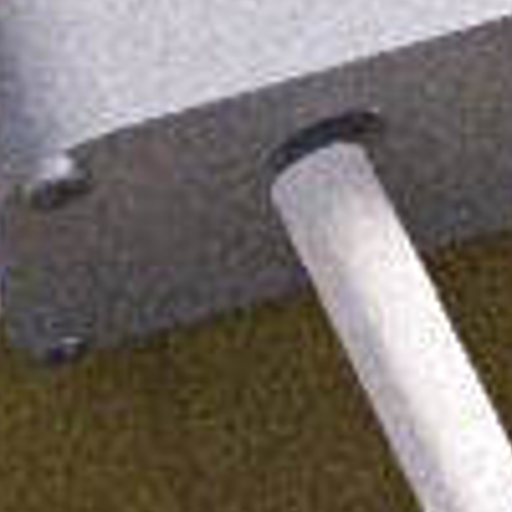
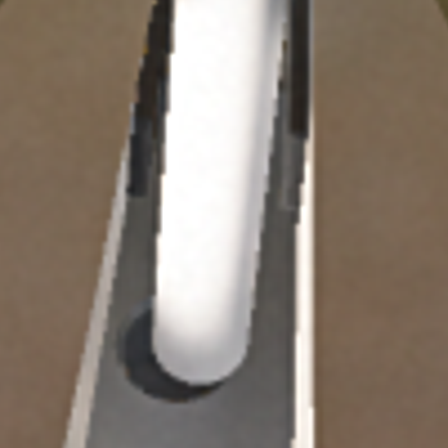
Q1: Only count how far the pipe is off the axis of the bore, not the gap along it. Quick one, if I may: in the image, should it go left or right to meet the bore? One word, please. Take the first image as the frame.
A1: right

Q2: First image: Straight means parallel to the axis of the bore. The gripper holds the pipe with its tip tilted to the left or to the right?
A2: The tip is tilted to the left.

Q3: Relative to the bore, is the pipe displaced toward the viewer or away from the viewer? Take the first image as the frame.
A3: Toward the viewer
